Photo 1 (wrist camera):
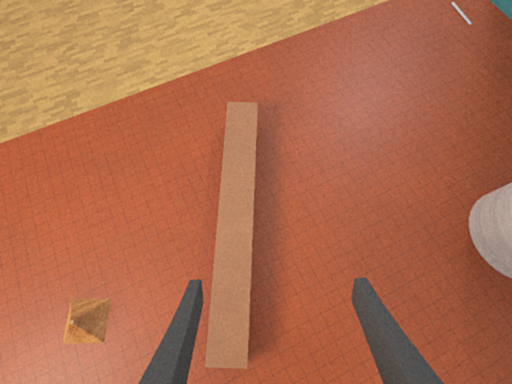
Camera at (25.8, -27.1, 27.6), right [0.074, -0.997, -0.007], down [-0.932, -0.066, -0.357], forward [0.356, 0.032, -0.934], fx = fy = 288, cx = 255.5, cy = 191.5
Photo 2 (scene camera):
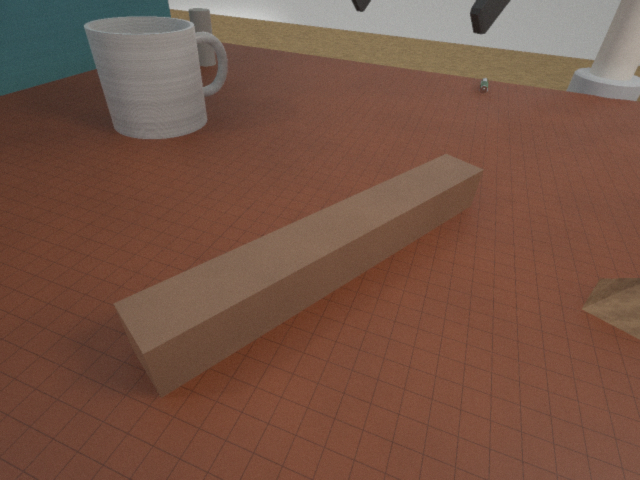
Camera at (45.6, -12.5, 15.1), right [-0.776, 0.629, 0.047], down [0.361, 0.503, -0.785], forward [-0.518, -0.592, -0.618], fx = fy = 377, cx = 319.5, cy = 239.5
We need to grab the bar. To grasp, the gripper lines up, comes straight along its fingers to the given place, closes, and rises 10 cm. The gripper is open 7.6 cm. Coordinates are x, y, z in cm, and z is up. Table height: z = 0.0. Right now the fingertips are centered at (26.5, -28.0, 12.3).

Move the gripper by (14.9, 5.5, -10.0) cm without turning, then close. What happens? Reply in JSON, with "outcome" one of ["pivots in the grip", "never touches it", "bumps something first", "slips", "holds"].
{"outcome": "holds"}

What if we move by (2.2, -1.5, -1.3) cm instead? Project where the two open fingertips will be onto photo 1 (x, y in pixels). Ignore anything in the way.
(237, 251) and (369, 250)

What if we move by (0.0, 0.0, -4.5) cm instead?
(215, 292) and (331, 291)
